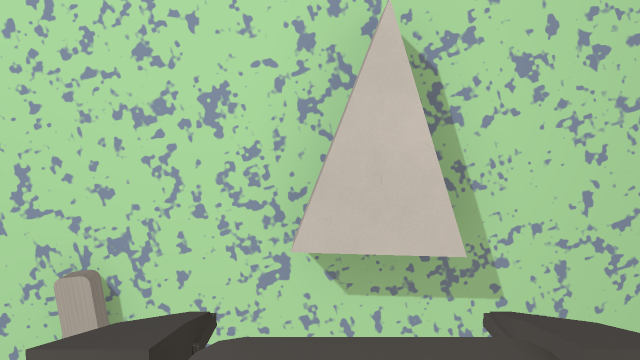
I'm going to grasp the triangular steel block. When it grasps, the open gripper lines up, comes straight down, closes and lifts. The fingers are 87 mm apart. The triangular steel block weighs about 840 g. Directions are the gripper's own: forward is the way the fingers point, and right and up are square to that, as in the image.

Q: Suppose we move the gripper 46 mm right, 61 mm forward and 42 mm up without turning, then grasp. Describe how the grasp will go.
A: A finger hits the triangular steel block on the way in.

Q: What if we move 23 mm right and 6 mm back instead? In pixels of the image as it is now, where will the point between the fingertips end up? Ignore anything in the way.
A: (423, 327)
